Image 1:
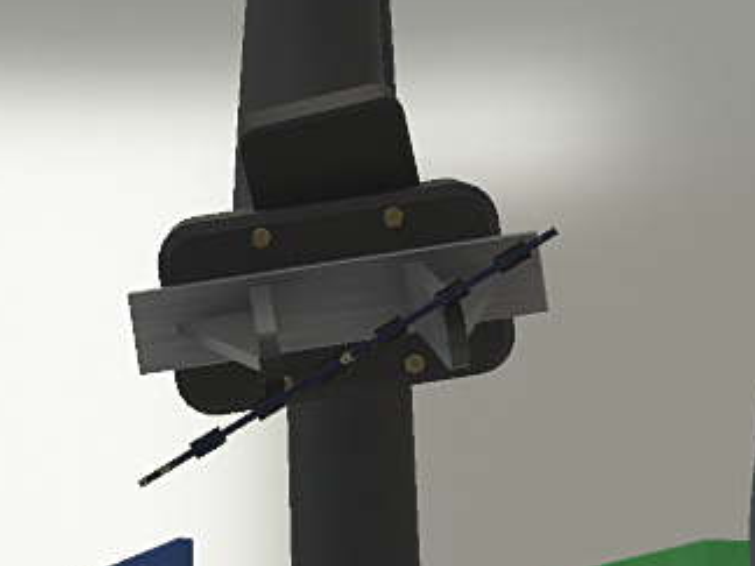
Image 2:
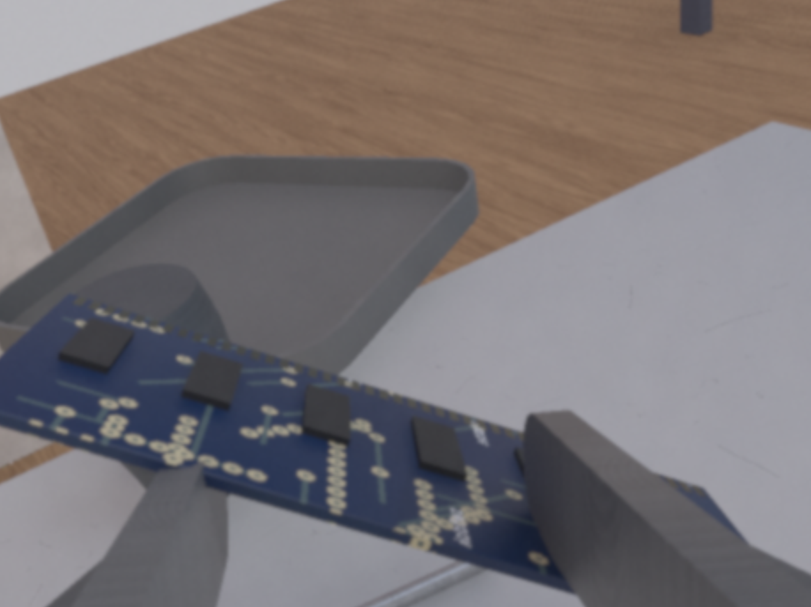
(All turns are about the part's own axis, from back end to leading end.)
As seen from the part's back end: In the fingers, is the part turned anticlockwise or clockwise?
clockwise
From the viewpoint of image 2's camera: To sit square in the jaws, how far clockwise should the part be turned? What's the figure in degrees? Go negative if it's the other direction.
-22
